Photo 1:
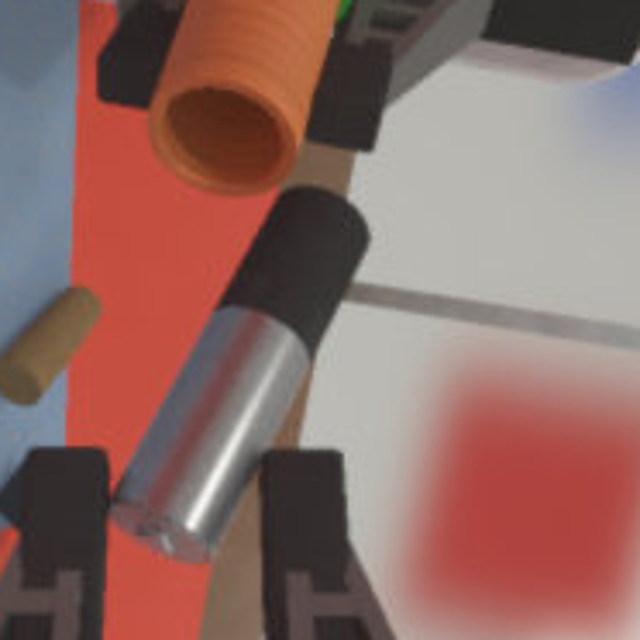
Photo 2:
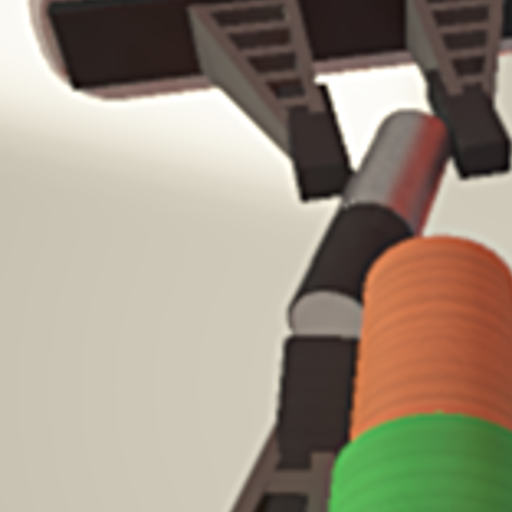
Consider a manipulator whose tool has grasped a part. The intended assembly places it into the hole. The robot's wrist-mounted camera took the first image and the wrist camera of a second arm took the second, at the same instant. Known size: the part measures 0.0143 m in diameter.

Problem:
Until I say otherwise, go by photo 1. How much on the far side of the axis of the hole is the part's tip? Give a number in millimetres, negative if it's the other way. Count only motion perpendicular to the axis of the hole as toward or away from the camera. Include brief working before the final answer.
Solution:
Photo 1: tip at (321, 223), hole at (220, 141)
Photo 2: tip at (334, 328), hole at (441, 296)
Let g be the gap along the axis, d the offset away from photo 1's camera, and s the offset to the right in photo 1
s ≈ 15.9 mm
In photo 1 it looks 5.6 mm out along the axis: 0.73 g + 0.68 d - 0.06 s = 5.6
In photo 2 it looks -4.6 mm out along the axis: 0.66 g - 0.75 d - 0.09 s = -4.6
Solving: g = 2.8 mm, d = 6.7 mm
So: 6.7
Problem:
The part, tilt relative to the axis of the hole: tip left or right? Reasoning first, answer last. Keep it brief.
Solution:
Tip at (321, 223)
50 mm back along its center line: (157, 535)
If it were straight, that would be at (236, 560)
The difference has a component of 82.6 px left
At about 8.56 px/mm, that's 82.6 / 8.56 = 9.6 mm
Its tail end leans asin(9.6 / 50) = 11° that way, so its tip points right
So: right
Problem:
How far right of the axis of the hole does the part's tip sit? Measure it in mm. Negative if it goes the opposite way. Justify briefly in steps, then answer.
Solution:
Tip at (321, 223), hole at (220, 141)
Gap along the axis ≈ 2.7 mm
Pushed straight in, it lands at (325, 208)
Its miss has a component of 119.4 px right
Scale that way ≈ 7.49 px/mm
Offset = 119.4 / 7.49 = 15.9 mm
So: 15.9
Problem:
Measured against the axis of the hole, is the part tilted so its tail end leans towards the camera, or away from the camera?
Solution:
away
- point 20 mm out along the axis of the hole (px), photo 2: (442, 206)
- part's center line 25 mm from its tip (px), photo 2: (378, 225)
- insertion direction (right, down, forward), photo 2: [-0.02, 0.73, -0.69]
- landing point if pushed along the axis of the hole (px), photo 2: (332, 341)
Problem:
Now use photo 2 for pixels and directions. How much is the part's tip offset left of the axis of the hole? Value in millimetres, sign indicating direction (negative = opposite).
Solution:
14.2
